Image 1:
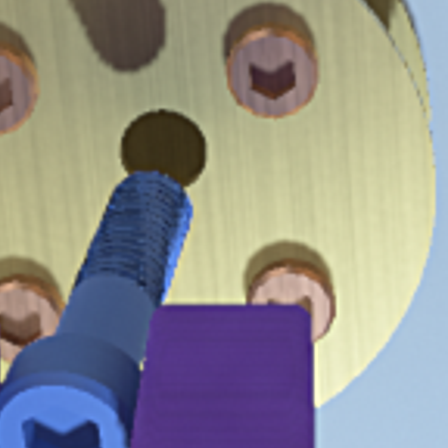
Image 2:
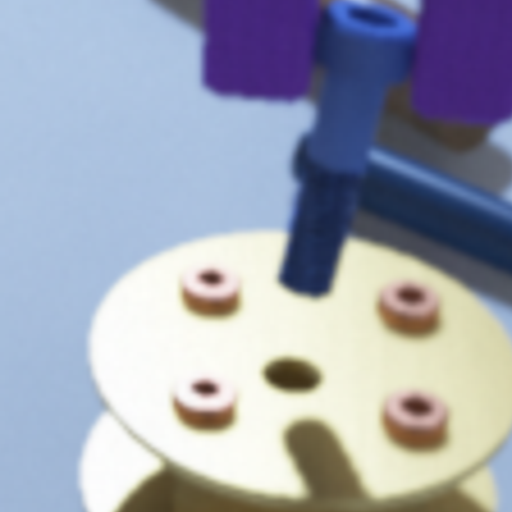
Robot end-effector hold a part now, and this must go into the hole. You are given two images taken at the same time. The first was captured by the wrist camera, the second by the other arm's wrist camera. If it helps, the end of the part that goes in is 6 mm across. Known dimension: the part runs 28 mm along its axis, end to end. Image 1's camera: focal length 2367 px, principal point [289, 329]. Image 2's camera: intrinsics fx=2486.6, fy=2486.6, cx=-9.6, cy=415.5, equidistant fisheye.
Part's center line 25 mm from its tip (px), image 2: [364, 45]
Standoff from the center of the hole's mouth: 10.2 mm
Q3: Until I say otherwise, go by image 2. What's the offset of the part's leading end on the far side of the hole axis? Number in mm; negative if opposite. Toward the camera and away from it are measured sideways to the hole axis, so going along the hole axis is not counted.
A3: 0.6
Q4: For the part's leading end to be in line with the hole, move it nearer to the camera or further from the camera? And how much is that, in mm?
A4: Nearer, 0.6 mm
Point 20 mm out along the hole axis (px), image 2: [313, 204]
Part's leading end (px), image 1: [151, 207]
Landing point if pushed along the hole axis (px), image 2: [292, 371]
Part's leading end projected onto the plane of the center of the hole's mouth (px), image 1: [163, 158]
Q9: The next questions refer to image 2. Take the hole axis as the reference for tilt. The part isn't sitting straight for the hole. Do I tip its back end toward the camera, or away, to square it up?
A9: Toward
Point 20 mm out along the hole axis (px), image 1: [139, 251]
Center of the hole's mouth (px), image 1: [163, 151]
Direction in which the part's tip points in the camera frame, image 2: [-0.17, 0.85, 0.49]
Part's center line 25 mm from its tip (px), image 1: [73, 414]
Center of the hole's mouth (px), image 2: [292, 375]
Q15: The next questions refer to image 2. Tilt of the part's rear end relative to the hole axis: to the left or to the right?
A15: Right
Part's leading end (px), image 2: [303, 286]
